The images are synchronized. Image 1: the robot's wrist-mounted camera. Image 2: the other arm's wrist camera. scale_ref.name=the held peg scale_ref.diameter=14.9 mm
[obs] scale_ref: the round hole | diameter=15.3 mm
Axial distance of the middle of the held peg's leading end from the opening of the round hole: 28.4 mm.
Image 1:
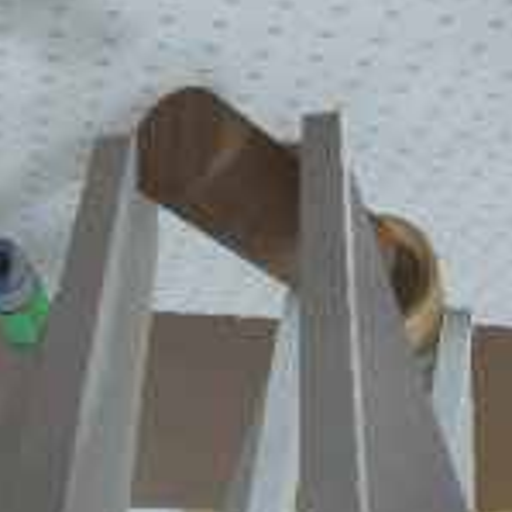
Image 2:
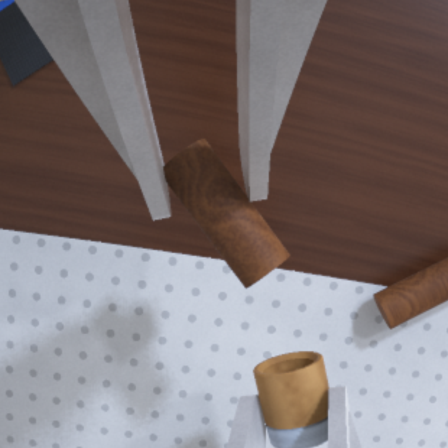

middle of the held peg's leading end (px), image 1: (349, 262)
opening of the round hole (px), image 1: (373, 273)
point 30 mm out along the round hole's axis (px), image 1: (350, 193)
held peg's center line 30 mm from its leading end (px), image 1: (218, 171)
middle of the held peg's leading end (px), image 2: (267, 271)
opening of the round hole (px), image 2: (287, 362)
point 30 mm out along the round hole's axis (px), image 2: (267, 261)
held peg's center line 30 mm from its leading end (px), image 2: (201, 181)
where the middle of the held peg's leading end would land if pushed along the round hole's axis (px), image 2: (288, 372)
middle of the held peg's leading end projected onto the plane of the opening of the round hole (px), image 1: (371, 330)
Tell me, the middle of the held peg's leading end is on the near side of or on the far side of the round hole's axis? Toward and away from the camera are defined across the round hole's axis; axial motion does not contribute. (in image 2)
near side
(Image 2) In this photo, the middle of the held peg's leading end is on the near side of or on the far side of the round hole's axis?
near side
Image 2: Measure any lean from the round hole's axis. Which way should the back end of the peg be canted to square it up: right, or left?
It should be canted right.
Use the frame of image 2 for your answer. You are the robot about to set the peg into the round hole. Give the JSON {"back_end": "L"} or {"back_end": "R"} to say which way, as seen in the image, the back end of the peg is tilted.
{"back_end": "L"}
